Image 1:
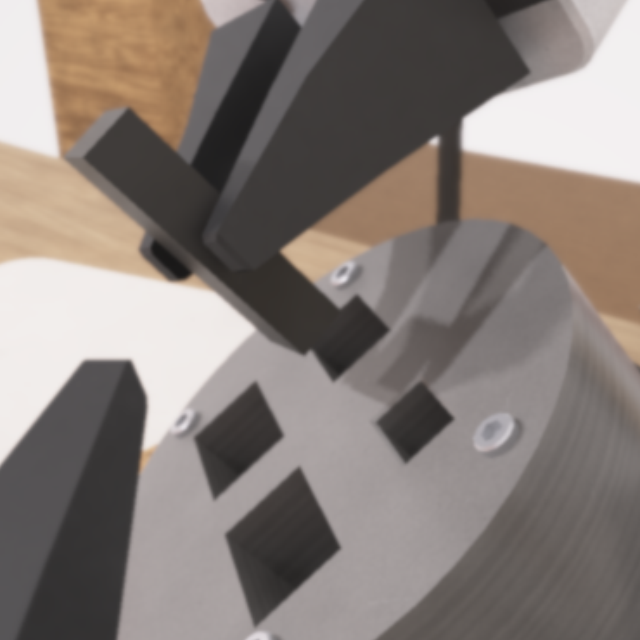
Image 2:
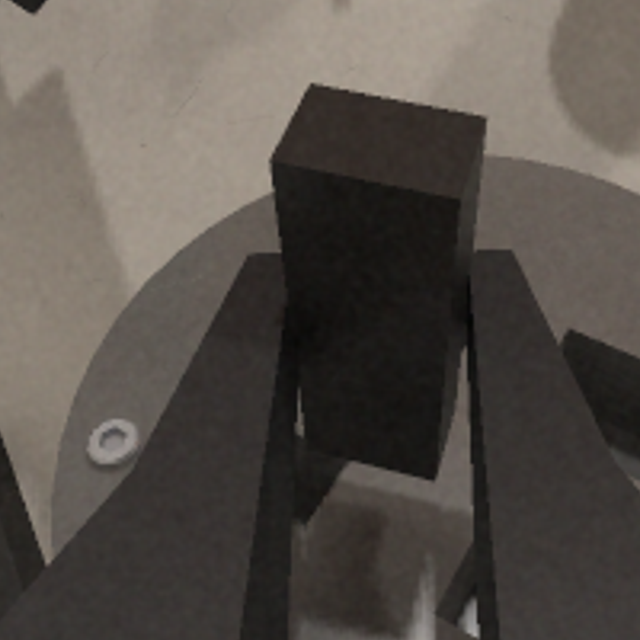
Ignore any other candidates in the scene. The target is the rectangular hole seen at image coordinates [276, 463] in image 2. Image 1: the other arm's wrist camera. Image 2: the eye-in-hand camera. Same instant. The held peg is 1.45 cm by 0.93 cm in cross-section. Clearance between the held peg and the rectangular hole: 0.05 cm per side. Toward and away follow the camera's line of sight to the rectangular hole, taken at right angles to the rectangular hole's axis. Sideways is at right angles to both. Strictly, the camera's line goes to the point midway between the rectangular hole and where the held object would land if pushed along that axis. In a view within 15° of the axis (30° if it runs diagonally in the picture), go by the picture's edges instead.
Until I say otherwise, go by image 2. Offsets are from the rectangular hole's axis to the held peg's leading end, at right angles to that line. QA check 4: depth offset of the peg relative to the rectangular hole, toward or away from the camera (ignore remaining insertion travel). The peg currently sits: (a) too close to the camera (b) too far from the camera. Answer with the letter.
a
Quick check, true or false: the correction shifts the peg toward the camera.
False
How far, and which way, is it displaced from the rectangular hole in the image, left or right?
13.1 mm right
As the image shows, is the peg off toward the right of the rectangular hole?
Yes
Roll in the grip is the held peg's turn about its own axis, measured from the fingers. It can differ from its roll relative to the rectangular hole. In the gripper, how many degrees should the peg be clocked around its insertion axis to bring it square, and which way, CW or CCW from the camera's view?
15° CCW
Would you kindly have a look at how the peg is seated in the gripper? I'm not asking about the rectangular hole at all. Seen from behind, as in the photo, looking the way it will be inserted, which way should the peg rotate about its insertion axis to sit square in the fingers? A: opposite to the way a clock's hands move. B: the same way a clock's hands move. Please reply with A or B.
A
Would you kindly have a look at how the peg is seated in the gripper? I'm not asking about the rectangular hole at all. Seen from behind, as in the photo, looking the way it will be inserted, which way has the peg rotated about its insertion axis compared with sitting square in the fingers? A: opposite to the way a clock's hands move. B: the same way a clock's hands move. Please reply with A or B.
B
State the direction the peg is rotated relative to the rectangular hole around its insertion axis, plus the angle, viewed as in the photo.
counterclockwise, 14°
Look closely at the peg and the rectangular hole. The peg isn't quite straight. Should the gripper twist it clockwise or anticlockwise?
clockwise
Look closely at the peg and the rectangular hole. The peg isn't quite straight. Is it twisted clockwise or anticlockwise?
anticlockwise
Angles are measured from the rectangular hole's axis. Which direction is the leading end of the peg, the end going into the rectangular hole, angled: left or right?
left
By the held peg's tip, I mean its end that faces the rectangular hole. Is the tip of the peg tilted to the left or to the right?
The tip is tilted to the left.
